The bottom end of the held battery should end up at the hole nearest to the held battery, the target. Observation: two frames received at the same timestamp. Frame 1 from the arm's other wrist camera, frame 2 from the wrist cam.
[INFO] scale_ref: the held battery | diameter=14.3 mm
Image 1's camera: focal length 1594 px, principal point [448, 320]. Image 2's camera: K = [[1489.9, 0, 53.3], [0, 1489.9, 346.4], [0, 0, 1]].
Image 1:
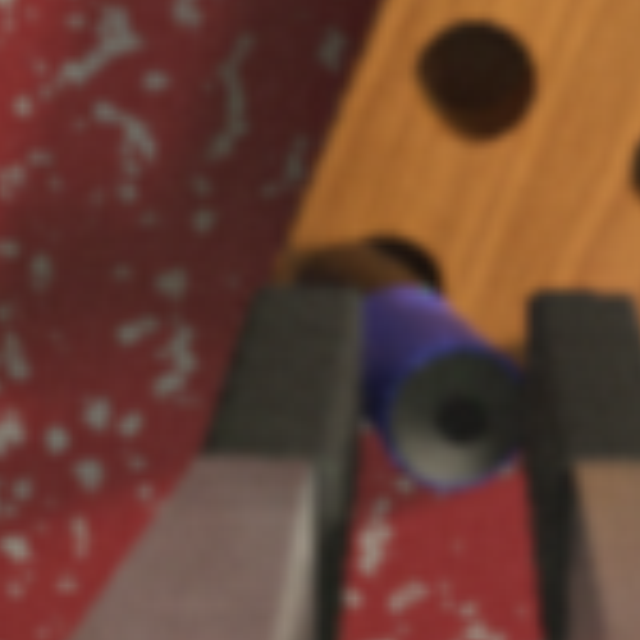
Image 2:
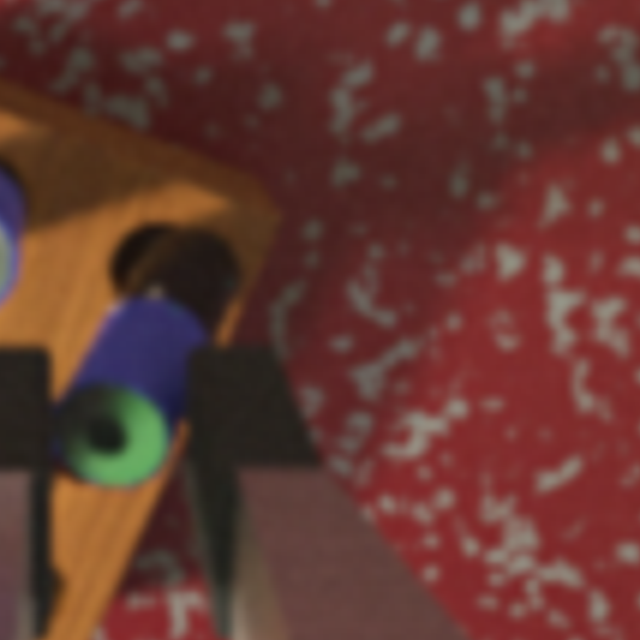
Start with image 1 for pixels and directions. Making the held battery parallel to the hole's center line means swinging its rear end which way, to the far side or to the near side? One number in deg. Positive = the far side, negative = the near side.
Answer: 8
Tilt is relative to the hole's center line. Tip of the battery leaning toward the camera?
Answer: No
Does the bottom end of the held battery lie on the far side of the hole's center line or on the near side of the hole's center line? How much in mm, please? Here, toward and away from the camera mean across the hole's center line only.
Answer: 0.9 mm to the far side
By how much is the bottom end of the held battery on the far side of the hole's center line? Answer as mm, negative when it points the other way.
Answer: 0.9
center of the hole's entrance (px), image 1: [385, 291]
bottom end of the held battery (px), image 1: [347, 298]
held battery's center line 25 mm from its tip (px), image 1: [395, 349]
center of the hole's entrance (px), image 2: [159, 270]
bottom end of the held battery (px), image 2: [192, 272]
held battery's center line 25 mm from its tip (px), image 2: [155, 344]
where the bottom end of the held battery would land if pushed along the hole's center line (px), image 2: [191, 268]
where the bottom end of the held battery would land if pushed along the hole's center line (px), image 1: [348, 293]
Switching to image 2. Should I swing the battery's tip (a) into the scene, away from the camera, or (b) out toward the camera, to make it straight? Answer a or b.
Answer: a
